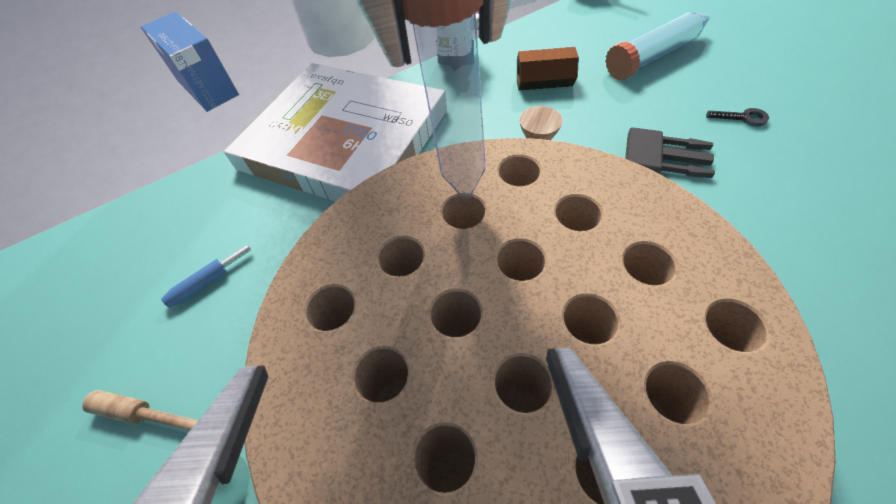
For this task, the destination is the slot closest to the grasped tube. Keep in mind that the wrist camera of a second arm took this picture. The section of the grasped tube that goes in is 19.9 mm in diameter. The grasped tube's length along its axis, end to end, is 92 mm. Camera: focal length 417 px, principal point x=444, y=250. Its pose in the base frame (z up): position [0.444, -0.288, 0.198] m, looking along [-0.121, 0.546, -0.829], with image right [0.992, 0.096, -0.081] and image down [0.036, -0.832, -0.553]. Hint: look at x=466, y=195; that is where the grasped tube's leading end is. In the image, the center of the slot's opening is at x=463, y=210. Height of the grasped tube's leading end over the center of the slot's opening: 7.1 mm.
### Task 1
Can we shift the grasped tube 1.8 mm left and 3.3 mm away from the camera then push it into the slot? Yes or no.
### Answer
No. That move goes the wrong way. Tilt the grasped tube's tail end 3 deg right, pivoting on its tip. Move the grasped tube 1.8 mm left and 3.3 mm toward the camera. Then push it straight in.
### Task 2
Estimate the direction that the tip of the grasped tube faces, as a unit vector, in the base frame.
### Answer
[0.05, -0.01, -1.00]
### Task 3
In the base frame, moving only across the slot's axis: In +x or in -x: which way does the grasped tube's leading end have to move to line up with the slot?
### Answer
-x
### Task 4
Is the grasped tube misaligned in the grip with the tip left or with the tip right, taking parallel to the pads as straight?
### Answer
Right
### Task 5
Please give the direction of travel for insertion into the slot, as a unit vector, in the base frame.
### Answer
[0.00, 0.00, -1.00]
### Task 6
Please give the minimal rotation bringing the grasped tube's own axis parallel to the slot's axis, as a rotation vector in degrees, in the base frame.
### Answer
[1, 3, 0]
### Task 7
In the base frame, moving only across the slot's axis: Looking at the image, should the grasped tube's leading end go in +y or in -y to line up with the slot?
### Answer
-y
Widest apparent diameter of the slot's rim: 43 px
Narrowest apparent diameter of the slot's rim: 33 px
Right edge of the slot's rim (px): x=485, y=209
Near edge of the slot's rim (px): x=464, y=227
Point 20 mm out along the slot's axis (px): x=461, y=181
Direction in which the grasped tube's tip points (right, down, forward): [0.13, 0.57, 0.81]
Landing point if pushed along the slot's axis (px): x=466, y=204
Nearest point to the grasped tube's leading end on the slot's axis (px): x=462, y=200
